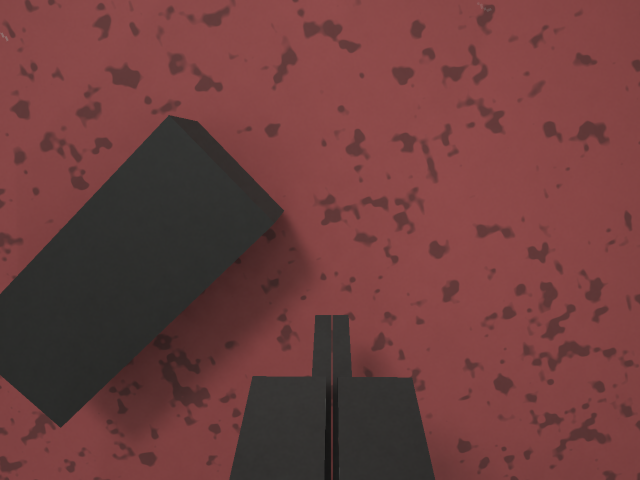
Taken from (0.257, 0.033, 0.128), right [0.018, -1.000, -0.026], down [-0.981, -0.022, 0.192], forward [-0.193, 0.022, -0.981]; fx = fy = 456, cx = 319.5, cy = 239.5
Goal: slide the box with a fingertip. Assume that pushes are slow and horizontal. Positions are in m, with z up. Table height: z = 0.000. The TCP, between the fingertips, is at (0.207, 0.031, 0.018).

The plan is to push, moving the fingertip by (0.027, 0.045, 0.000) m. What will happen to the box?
It slides, and turns counterclockwise by about 30° (seen from above).

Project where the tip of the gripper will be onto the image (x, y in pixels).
(152, 241)

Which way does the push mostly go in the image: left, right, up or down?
left
